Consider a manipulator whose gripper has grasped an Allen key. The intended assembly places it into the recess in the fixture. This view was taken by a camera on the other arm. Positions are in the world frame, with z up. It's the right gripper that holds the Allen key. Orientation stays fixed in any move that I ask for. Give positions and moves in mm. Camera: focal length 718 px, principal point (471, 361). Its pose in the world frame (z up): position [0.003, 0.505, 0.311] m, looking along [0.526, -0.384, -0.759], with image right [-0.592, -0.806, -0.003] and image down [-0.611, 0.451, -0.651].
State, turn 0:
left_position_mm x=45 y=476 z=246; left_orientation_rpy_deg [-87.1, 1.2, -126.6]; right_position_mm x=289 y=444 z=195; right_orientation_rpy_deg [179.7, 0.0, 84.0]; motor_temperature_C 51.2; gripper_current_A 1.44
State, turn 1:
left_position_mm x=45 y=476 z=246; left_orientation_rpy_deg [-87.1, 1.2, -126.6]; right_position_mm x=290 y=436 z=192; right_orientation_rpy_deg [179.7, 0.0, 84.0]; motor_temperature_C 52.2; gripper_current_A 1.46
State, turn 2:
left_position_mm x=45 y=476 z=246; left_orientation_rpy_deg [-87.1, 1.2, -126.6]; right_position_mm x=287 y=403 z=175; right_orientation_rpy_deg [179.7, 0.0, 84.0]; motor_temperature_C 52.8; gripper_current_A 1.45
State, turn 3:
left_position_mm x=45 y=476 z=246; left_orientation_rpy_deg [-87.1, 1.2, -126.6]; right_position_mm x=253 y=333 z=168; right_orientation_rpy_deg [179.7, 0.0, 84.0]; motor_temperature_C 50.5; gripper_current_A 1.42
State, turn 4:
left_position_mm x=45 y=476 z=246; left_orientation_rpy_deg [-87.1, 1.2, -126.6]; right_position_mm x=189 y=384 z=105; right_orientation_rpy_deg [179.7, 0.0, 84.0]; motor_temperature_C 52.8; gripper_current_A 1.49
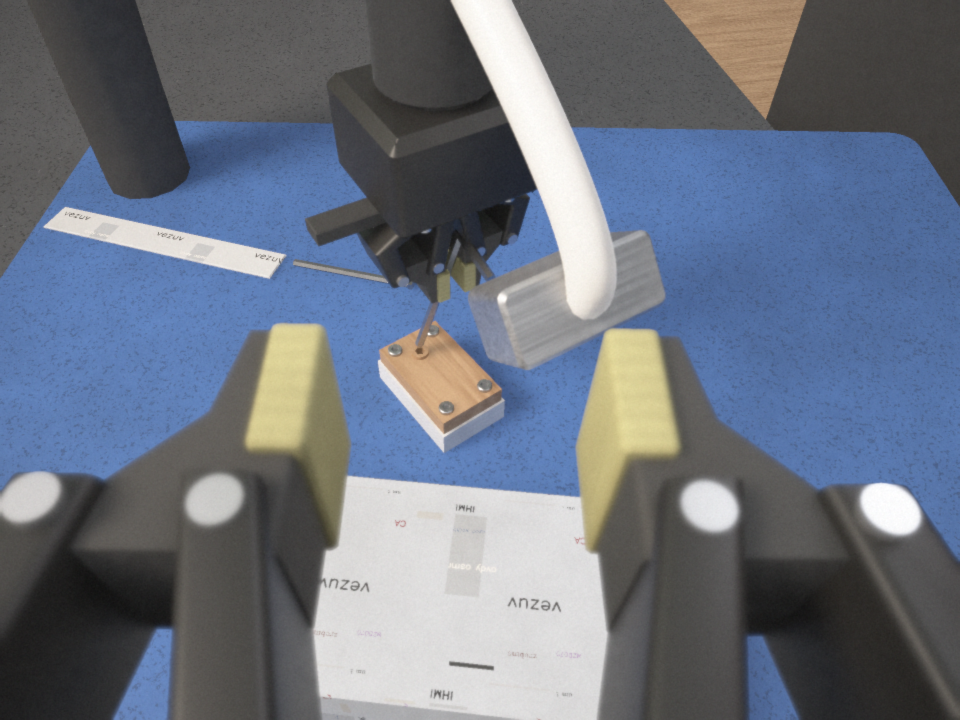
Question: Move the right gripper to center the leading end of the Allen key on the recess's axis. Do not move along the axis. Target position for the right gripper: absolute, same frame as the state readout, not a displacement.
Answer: x=189 y=384 z=105

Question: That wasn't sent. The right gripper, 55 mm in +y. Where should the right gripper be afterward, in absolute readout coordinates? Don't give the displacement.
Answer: x=189 y=439 z=105
